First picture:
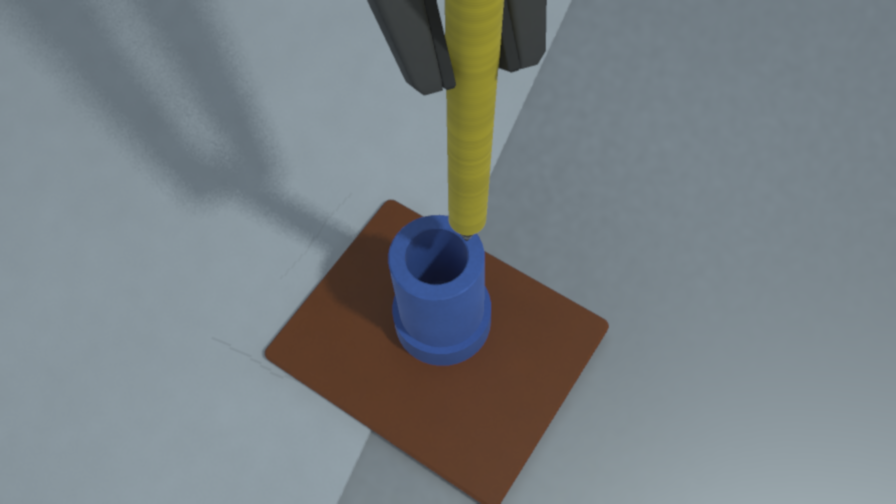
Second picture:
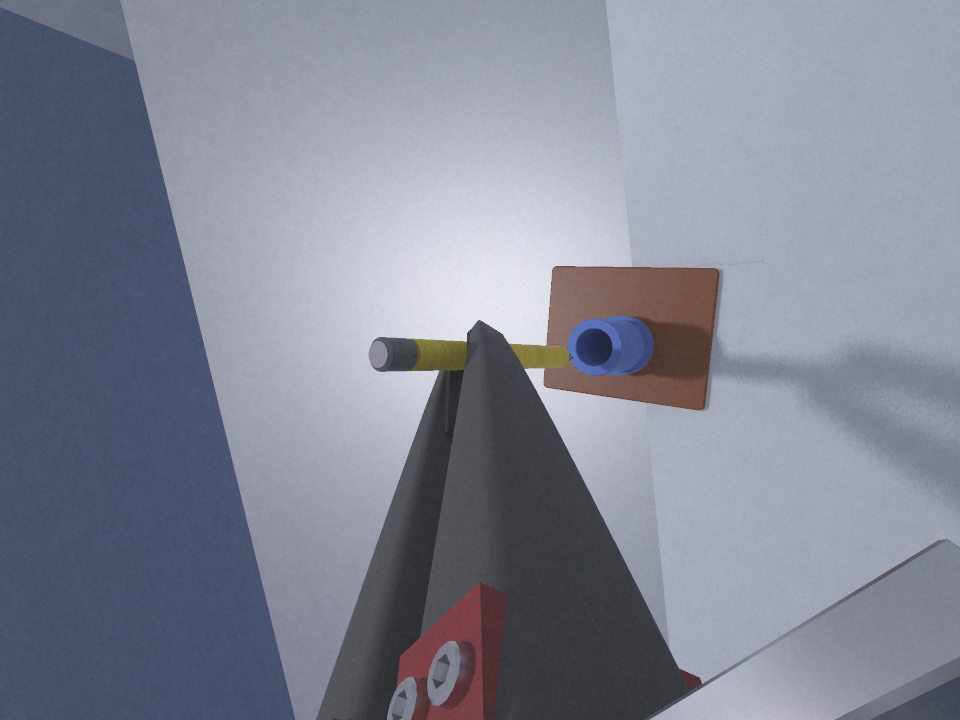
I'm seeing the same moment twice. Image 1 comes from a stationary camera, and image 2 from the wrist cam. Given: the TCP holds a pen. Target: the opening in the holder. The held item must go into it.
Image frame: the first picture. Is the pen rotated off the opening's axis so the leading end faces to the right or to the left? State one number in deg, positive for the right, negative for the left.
-1

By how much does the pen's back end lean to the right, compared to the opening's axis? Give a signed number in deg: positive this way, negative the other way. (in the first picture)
1

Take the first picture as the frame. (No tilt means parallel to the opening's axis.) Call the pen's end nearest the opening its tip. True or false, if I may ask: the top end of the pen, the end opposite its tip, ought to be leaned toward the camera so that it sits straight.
False

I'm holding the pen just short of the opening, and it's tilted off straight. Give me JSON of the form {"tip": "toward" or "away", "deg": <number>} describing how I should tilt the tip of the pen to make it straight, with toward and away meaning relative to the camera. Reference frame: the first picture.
{"tip": "toward", "deg": 4}
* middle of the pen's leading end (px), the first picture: (466, 239)
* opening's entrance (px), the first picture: (436, 255)
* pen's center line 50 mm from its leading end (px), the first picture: (470, 126)
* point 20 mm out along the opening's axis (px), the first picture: (432, 215)
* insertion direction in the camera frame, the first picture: [0.03, 0.47, 0.88]
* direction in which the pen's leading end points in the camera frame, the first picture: [0.01, 0.41, 0.91]
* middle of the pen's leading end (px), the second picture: (572, 357)
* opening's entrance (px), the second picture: (593, 347)
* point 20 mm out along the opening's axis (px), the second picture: (575, 348)
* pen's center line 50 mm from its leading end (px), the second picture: (507, 356)
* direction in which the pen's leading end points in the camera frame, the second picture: [0.59, 0.00, 0.81]
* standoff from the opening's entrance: 7.4 mm
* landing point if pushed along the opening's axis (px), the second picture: (579, 356)
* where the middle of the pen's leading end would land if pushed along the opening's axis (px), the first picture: (467, 253)

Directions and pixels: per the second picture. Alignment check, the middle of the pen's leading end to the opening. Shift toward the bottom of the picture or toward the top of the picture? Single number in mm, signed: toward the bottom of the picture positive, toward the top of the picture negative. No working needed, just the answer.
-3.4
